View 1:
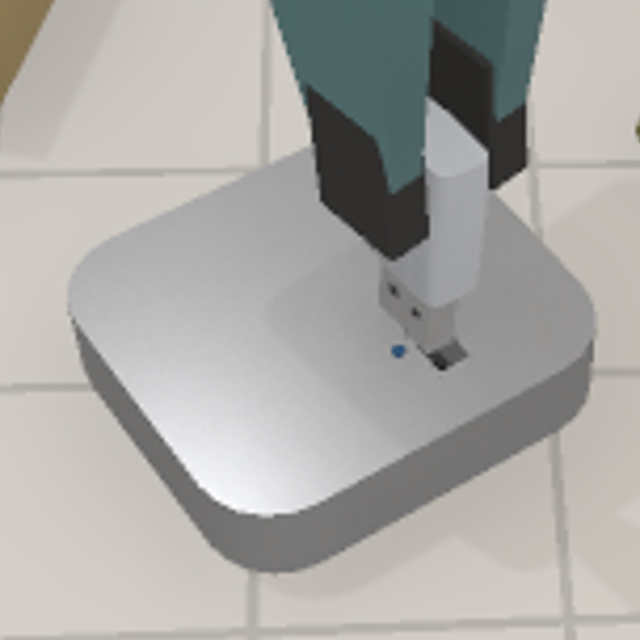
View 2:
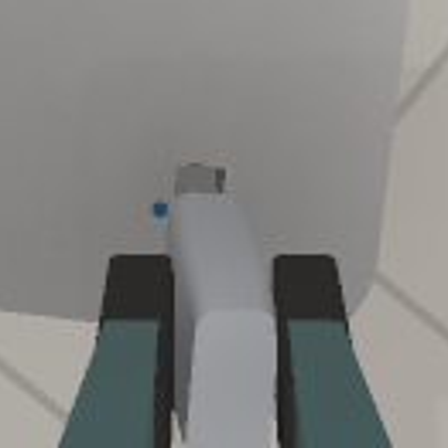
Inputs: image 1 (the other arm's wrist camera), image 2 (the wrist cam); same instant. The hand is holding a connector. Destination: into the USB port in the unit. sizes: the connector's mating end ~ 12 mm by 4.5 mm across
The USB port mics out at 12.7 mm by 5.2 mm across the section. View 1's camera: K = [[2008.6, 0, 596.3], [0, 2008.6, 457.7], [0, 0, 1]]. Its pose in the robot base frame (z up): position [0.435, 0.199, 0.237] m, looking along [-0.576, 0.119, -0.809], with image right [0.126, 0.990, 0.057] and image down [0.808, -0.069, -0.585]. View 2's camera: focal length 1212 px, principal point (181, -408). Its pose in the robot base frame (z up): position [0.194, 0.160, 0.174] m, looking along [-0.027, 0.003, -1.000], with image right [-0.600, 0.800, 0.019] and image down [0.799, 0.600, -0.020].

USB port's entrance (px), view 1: (430, 335)
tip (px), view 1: (415, 323)
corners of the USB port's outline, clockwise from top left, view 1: (390, 315), (420, 299), (470, 356), (440, 372)
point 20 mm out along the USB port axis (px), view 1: (428, 241)
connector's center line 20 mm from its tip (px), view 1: (424, 221)
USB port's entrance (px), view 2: (200, 213)
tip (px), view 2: (189, 211)
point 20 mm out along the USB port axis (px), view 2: (206, 300)
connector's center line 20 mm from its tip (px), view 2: (211, 300)
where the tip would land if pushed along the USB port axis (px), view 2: (189, 202)
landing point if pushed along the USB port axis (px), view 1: (415, 334)
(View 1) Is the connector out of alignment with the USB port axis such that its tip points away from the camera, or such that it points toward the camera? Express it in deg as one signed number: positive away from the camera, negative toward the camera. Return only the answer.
-3
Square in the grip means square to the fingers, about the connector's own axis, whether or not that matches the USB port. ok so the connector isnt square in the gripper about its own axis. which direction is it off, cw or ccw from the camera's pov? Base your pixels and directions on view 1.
cw
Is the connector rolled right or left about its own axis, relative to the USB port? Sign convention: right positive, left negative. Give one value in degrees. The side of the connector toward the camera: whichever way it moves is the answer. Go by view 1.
+2
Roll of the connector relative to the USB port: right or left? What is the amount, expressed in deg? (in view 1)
right, 2°
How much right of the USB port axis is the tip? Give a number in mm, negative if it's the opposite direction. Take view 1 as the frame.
-2.1
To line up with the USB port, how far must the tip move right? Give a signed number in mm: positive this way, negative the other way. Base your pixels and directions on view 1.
+2.1
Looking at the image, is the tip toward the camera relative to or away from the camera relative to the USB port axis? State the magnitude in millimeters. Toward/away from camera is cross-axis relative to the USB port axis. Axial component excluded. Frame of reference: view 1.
away, 0.2 mm
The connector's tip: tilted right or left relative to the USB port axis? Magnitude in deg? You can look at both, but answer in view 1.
left, 4°
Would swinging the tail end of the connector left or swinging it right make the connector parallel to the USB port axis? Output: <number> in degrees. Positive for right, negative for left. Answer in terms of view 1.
-4
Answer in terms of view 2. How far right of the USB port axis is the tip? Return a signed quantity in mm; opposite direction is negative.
-1.4
